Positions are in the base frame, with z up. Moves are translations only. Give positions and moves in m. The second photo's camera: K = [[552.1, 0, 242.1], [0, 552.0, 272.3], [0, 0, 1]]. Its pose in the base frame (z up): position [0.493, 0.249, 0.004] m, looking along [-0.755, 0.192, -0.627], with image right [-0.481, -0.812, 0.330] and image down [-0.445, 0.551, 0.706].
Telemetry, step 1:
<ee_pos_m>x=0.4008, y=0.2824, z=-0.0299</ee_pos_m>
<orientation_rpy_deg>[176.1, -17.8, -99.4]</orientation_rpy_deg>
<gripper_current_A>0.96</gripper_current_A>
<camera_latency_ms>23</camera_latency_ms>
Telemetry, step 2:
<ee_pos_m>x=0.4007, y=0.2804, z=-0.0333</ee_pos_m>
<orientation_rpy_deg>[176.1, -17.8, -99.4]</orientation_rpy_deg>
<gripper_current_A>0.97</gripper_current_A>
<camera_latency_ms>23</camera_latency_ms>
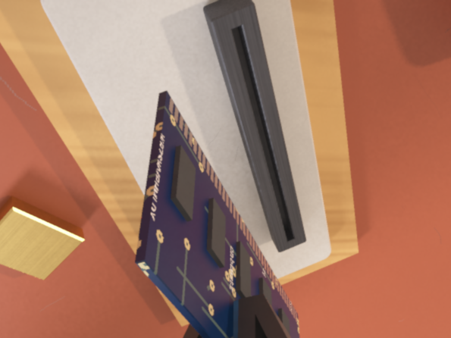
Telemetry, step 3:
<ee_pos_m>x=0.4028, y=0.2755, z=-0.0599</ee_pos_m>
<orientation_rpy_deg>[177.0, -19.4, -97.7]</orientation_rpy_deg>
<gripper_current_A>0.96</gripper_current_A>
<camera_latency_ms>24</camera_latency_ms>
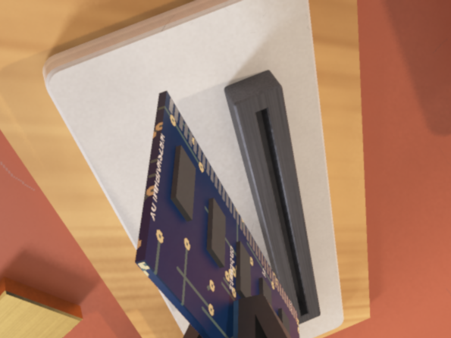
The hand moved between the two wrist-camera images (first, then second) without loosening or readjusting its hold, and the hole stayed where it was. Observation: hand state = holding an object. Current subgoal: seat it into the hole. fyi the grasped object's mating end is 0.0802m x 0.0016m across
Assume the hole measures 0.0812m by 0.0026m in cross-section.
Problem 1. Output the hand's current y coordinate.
0.2755 m

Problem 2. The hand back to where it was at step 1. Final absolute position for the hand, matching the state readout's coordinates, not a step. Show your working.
Now at x=0.4028, y=0.2755, z=-0.0599
Move by x=-0.0020, y=0.0069, z=0.0300
x: 0.4028 - 0.0020 = 0.4008
y: 0.2755 + 0.0069 = 0.2824
z: -0.0599 + 0.0300 = -0.0299
Answer: x=0.4008, y=0.2824, z=-0.0299

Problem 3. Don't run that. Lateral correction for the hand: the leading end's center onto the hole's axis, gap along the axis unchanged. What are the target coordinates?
x=0.3822, y=0.2698, z=-0.0599
